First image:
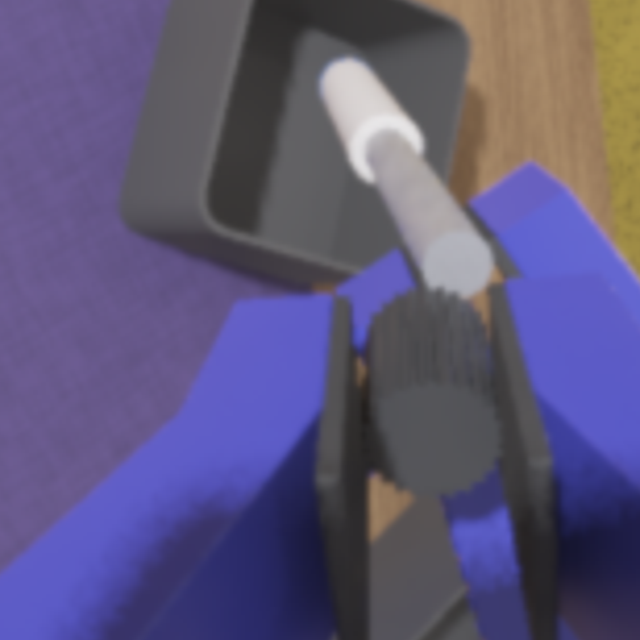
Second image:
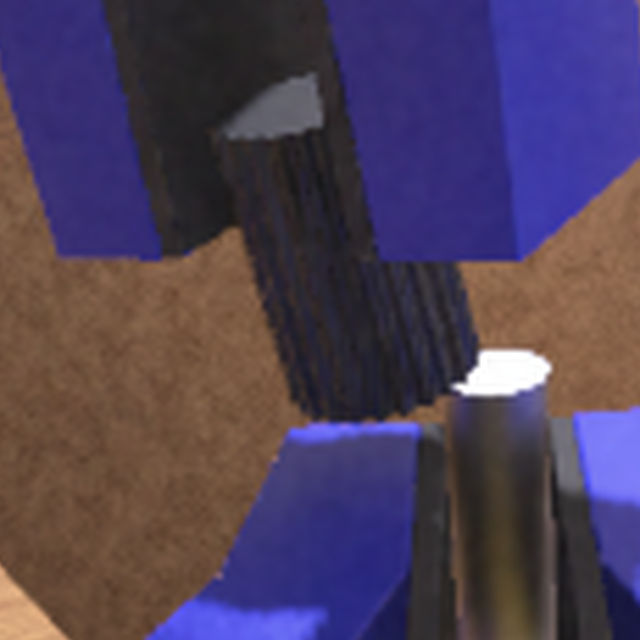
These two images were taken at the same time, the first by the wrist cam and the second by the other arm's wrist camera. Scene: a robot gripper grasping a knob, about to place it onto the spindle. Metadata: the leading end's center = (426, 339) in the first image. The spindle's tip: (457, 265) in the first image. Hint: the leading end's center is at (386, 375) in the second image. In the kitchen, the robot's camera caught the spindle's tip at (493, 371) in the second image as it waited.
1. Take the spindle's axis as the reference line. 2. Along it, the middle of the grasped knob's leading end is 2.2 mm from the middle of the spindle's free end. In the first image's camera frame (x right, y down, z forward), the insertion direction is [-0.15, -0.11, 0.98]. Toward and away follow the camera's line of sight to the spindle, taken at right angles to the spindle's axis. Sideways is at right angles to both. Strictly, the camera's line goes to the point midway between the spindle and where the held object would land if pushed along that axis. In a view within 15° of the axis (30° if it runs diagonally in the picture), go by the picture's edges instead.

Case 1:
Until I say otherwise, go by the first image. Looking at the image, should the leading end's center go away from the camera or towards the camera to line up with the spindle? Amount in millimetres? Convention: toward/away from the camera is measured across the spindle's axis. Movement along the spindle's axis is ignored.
towards, 5.5 mm
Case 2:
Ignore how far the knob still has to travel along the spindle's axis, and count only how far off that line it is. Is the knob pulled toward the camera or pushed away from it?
pushed
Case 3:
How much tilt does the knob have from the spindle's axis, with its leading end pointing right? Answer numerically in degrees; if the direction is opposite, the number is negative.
9.9
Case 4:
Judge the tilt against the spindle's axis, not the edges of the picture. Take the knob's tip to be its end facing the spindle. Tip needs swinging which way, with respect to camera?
Away from the camera.
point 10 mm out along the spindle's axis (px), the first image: (474, 292)
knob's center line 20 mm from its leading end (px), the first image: (432, 434)
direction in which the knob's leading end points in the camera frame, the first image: [-0.02, -0.24, 0.97]
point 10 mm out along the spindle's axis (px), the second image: (486, 246)
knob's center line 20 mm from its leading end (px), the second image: (314, 117)
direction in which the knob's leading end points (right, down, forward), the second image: [0.23, 0.94, 0.25]
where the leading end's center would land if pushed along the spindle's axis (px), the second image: (388, 402)
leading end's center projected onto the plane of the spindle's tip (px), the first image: (423, 333)
